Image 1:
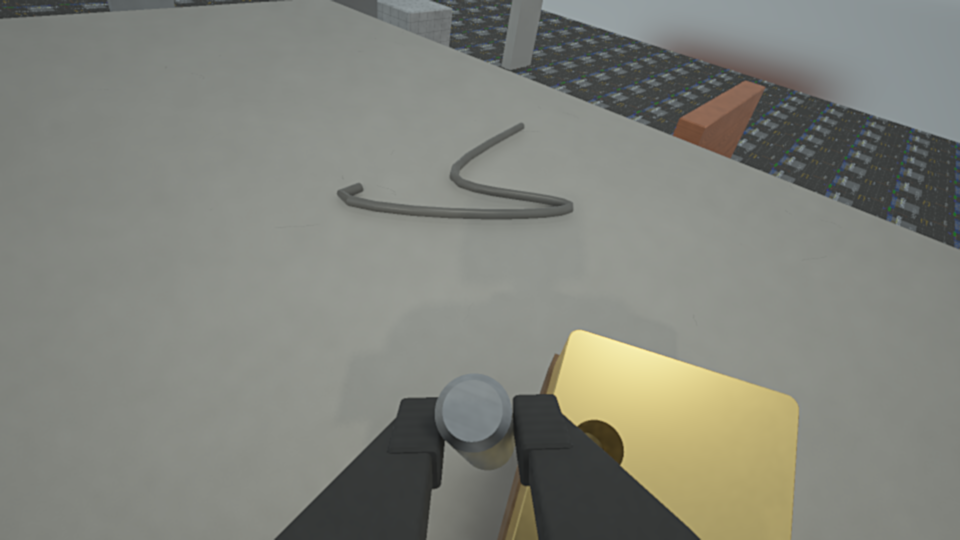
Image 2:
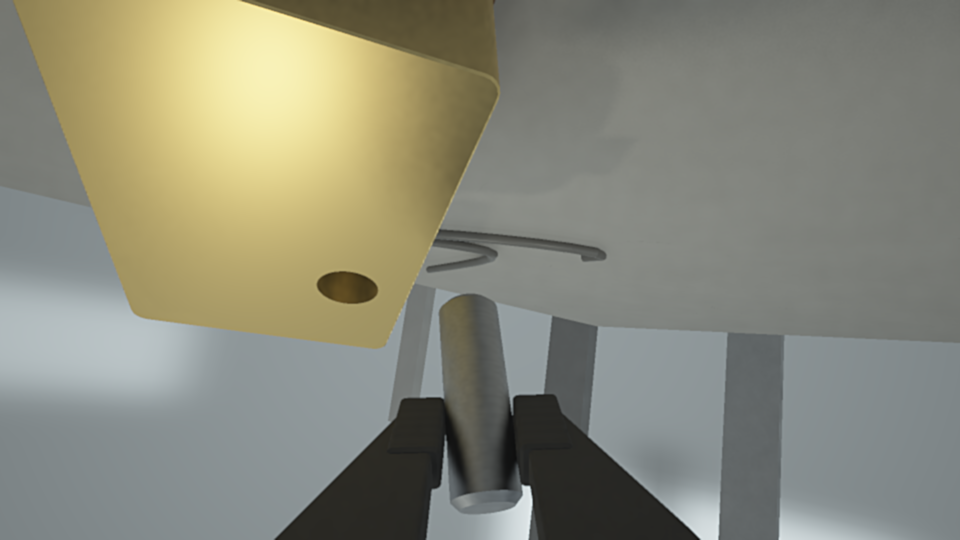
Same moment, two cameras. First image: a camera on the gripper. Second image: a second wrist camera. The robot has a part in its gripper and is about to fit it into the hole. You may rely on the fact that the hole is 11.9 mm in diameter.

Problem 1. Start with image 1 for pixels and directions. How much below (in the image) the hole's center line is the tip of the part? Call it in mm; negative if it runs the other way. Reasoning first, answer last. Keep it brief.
Tip at (488, 441), hole at (596, 447)
Gap along the axis ≈ 3.9 mm
Pushed straight in, it lands at (487, 444)
Its miss has a component of 3.4 px toward the top of the picture
Scale that way ≈ 4.86 px/mm
Offset = 3.4 / 4.86 = 0.7 mm
=> -0.7

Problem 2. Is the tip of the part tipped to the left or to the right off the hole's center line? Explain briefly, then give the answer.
Tip at (488, 441)
30 mm back along its center line: (476, 417)
If it were straight, that would be at (490, 416)
The difference has a component of 14.1 px to the left
At about 6.39 px/mm, that's 14.1 / 6.39 = 2.2 mm
Its back end leans asin(2.2 / 30) = 4° that way, so its tip points to the right
=> right

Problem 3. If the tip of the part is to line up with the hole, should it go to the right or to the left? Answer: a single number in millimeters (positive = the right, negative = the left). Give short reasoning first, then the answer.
Tip at (488, 441), hole at (596, 447)
Gap along the axis ≈ 3.9 mm
Pushed straight in, it lands at (487, 444)
Its miss has a component of 108.7 px to the left
Scale that way ≈ 4.62 px/mm
Offset = 108.7 / 4.62 = 23.5 mm
=> 23.5

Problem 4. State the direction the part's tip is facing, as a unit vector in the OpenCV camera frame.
[0.08, 0.43, 0.90]

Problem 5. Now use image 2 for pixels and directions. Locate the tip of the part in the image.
(467, 305)

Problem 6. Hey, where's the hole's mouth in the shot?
(347, 288)

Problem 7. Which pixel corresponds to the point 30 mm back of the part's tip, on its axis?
(483, 464)

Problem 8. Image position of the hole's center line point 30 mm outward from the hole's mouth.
(324, 443)

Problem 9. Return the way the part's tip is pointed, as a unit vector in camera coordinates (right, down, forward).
[-0.10, -0.81, 0.58]

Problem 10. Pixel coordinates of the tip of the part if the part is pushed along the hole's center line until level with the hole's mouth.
(467, 289)

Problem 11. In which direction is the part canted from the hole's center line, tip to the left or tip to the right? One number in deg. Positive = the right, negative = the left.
-4

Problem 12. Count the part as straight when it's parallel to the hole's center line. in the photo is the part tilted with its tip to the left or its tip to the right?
left
